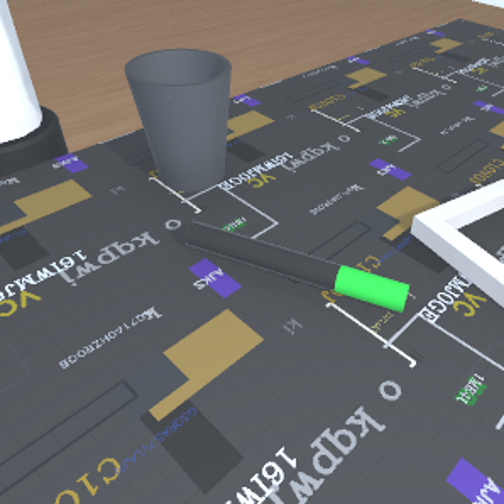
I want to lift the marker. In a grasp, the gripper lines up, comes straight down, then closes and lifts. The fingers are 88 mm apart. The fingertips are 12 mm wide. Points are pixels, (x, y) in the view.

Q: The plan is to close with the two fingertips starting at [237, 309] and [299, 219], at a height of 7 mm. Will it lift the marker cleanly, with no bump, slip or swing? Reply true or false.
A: true
